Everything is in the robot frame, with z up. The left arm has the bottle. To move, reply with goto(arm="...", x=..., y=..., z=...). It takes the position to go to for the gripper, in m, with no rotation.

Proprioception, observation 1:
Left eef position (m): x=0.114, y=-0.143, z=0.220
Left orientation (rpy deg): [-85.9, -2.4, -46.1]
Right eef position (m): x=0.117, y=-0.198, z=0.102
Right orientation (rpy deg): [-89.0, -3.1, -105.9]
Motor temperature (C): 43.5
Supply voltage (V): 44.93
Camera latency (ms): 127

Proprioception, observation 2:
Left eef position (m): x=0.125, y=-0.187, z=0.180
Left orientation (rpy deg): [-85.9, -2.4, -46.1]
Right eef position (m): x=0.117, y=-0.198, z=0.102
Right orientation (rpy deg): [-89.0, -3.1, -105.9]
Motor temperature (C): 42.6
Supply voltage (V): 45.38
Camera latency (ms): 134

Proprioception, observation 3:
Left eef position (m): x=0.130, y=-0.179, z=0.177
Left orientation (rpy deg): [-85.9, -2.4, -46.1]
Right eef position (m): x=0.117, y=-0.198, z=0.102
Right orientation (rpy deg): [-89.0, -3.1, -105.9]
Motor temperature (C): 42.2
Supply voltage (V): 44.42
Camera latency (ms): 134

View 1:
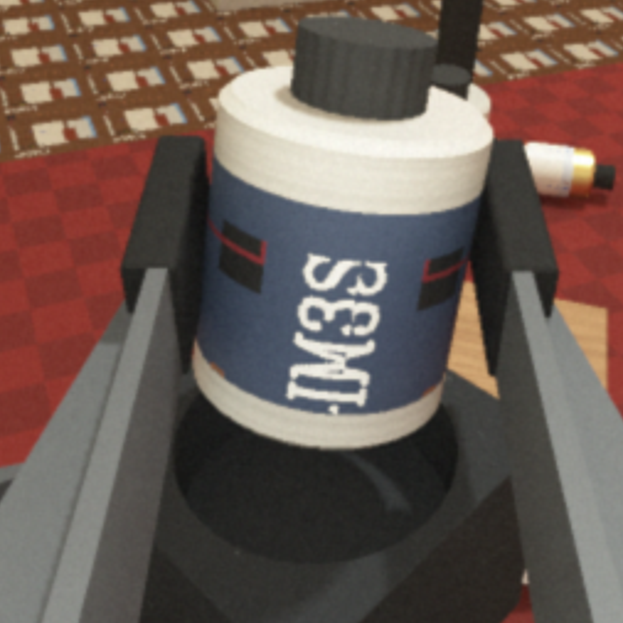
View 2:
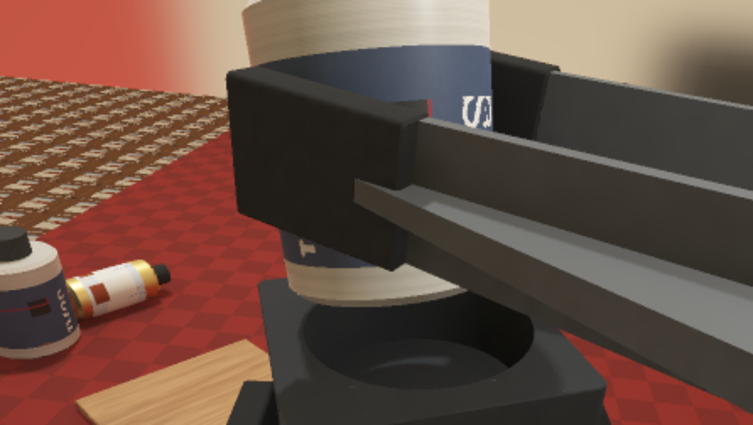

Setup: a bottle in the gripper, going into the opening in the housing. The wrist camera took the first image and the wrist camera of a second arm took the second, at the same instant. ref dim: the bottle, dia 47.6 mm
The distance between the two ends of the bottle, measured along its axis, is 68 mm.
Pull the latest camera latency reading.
134 ms
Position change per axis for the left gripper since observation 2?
x=0.005, y=0.008, z=-0.003
